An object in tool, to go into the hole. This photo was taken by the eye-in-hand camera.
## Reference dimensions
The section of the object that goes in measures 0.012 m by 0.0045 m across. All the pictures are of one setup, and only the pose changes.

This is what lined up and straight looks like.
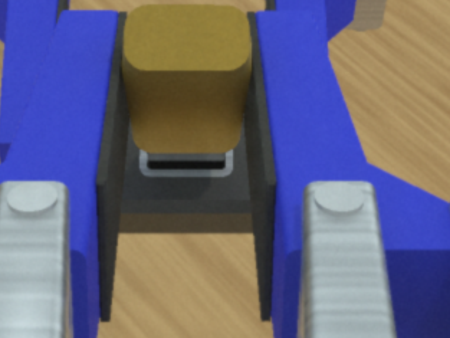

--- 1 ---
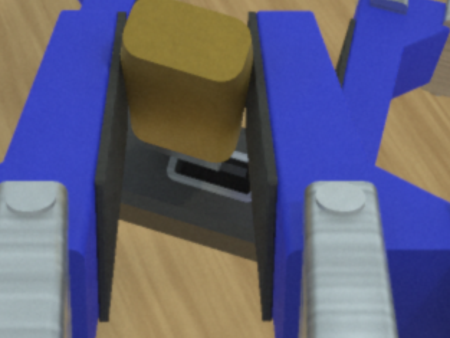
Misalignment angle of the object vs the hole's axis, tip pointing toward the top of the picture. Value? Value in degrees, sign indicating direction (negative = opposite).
-1

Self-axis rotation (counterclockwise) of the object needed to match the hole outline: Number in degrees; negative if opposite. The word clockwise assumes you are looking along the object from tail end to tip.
1
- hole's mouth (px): x=215, y=168
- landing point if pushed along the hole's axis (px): x=186, y=154

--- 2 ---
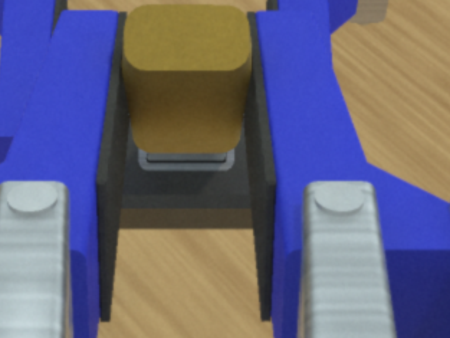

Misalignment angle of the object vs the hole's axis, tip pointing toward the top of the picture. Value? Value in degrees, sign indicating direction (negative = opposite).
0

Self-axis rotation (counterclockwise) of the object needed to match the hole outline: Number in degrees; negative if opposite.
0
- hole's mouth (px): x=186, y=147
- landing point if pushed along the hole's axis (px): x=186, y=147

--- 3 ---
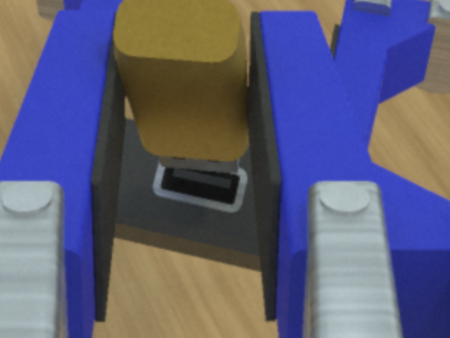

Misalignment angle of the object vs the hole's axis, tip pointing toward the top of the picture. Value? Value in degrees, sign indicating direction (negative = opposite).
-3

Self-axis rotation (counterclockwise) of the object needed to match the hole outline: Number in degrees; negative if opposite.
-8
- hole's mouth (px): x=200, y=182
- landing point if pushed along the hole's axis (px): x=206, y=172

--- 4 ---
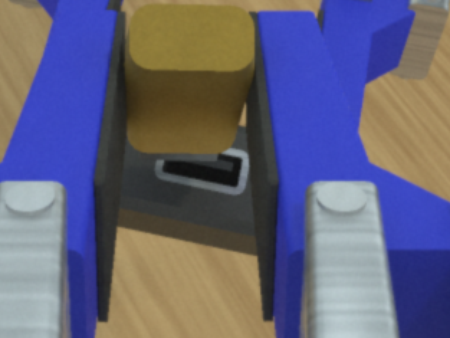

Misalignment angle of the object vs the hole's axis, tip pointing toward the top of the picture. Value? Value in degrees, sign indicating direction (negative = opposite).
0

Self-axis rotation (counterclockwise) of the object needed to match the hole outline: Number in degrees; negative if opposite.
-11
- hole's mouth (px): x=202, y=165
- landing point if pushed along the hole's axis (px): x=178, y=158
